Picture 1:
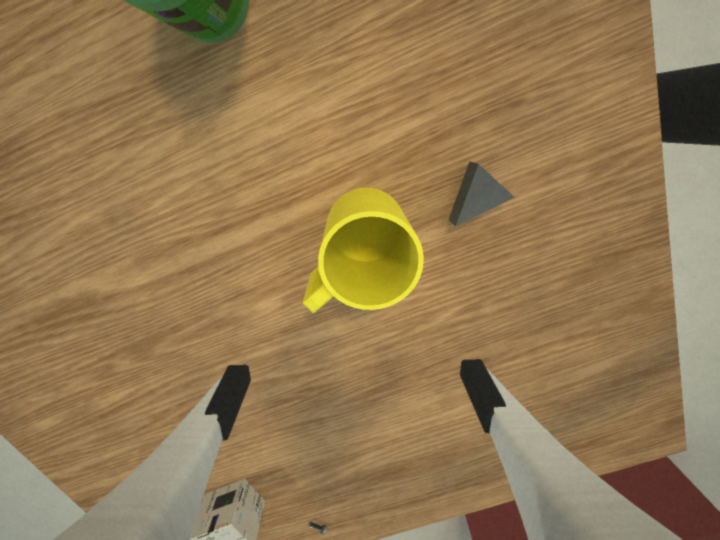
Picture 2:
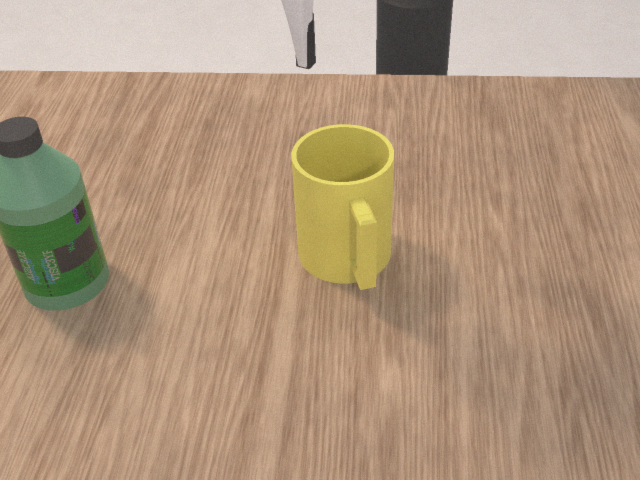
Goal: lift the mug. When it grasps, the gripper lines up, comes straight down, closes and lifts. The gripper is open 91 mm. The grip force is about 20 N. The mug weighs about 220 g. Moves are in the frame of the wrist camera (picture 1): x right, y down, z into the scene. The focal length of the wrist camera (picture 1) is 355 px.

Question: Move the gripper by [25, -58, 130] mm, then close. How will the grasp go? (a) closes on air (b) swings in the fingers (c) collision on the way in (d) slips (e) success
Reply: c

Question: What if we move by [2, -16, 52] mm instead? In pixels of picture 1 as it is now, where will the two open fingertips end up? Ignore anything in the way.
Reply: [282, 319] and [438, 316]

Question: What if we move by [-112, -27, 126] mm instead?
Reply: [157, 292] and [273, 290]

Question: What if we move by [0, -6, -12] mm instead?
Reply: [240, 366] and [468, 360]

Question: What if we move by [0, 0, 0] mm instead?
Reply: [250, 373] and [460, 368]
